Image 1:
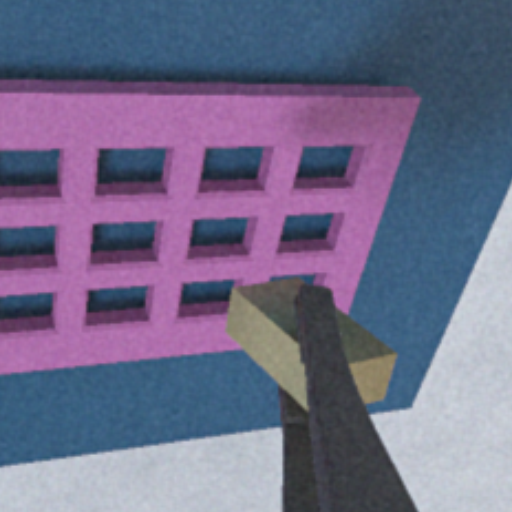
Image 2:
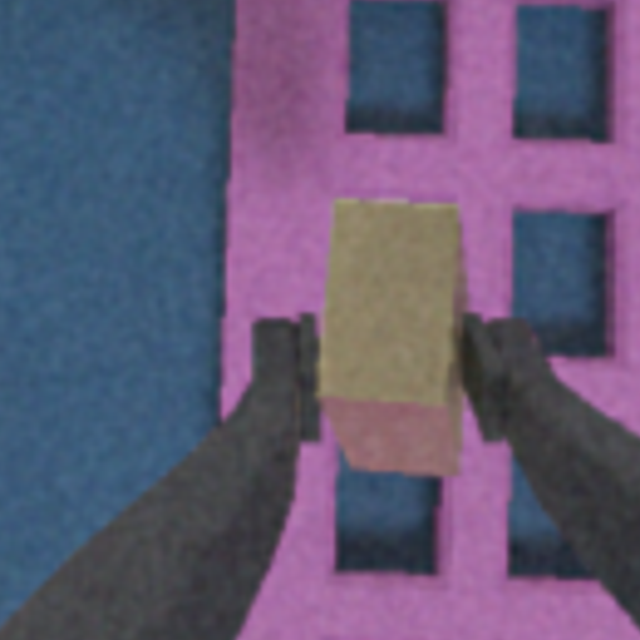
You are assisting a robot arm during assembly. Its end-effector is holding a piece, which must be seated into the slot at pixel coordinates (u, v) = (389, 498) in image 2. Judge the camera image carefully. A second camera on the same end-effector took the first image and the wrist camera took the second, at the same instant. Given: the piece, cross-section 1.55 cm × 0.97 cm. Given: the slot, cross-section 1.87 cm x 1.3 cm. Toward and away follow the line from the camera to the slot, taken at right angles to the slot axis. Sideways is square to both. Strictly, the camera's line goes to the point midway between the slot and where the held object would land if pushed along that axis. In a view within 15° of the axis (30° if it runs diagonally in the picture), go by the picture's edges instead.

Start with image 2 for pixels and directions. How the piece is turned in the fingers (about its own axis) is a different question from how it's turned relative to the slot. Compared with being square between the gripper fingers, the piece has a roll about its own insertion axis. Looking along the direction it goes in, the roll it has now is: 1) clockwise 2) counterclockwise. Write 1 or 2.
1
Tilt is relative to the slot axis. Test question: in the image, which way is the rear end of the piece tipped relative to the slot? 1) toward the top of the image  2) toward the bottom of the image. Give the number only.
1
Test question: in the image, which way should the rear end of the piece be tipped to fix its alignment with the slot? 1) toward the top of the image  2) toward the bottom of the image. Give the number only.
2
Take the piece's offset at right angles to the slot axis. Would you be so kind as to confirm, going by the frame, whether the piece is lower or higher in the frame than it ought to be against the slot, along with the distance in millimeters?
Higher, 11.8 mm
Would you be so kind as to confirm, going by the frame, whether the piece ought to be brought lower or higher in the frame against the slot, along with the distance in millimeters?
Lower, 11.8 mm
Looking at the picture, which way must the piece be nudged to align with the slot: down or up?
Down
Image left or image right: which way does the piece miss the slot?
Image left
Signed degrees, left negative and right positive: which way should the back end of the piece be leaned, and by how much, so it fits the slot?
+8°
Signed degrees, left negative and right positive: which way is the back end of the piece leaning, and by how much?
-8°
